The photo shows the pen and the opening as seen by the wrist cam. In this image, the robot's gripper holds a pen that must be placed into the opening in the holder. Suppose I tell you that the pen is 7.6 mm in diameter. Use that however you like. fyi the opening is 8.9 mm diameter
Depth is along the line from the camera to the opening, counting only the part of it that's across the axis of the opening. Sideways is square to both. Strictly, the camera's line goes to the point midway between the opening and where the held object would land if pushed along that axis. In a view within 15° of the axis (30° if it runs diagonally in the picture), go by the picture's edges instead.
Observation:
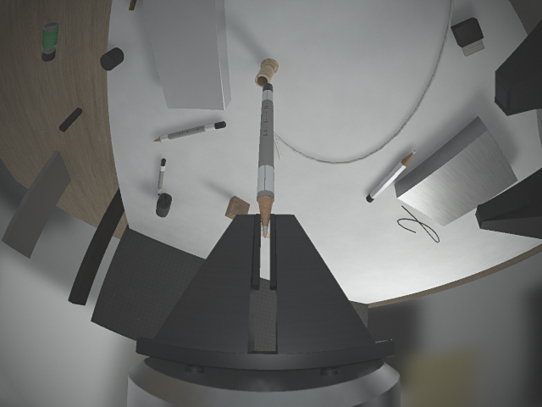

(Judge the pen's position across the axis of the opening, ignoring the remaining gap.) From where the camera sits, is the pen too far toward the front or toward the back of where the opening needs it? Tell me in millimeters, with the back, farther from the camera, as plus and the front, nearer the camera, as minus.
-5 mm

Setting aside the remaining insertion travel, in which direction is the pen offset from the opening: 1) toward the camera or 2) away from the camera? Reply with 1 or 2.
1

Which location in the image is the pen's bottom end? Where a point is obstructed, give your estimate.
[267, 86]

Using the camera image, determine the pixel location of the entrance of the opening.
[262, 81]

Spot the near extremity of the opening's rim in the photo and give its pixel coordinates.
[264, 76]

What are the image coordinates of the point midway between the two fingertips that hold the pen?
[265, 217]

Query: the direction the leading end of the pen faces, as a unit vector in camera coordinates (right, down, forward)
[0.00, -0.83, 0.56]

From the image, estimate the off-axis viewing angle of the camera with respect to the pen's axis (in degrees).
27 deg

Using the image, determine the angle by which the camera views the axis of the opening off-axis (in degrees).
28 deg

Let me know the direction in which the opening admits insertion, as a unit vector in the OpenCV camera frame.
[0.17, -0.81, 0.56]

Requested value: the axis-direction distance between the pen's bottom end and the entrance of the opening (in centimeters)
1.5 cm

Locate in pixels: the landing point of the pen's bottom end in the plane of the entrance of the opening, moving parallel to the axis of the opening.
[271, 79]
